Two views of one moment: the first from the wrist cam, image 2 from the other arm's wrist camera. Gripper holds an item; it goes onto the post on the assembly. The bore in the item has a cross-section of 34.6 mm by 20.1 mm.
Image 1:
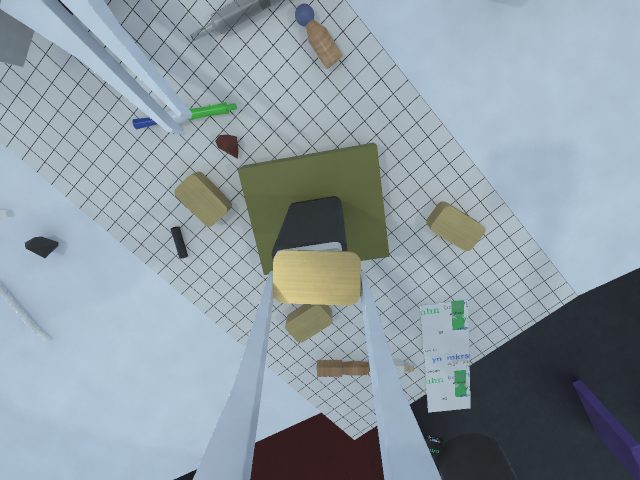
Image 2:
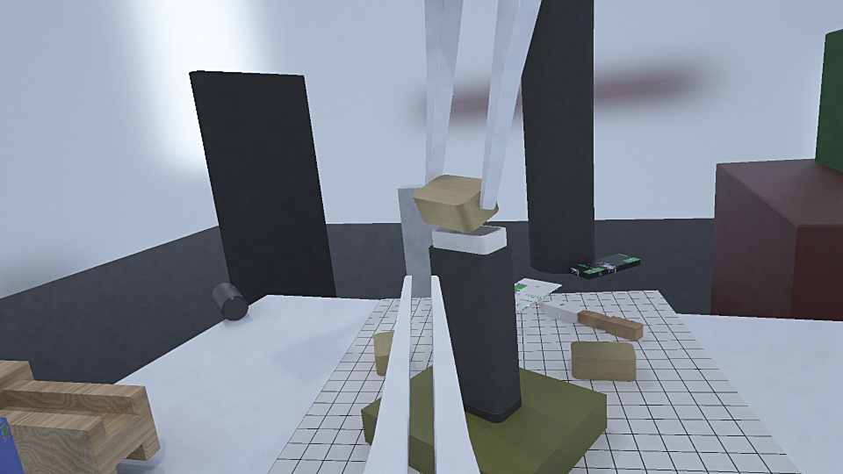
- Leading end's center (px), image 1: [318, 274]
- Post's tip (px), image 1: [310, 269]
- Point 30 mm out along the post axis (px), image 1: [306, 302]
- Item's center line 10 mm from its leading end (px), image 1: [317, 276]
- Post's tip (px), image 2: [468, 229]
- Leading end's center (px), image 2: [459, 215]
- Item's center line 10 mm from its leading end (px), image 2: [453, 197]
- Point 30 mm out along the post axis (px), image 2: [462, 165]
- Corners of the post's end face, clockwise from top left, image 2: [429, 230], [453, 222], [508, 227], [484, 237]
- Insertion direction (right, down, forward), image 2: [0.10, 0.97, 0.24]
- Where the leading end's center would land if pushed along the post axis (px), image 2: [460, 228]
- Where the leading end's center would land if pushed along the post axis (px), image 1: [318, 268]
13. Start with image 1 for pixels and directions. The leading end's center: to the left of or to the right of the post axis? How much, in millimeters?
4.2 mm right
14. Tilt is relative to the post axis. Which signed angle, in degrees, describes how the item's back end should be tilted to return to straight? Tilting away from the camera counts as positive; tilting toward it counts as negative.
+21°
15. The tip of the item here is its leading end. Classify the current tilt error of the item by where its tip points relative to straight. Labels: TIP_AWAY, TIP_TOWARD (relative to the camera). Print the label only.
TIP_AWAY
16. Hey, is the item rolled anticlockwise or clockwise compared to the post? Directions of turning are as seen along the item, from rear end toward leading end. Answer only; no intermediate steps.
Clockwise
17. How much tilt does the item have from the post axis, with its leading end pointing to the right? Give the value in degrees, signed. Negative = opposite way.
+4
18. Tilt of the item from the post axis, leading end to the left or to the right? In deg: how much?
4° right
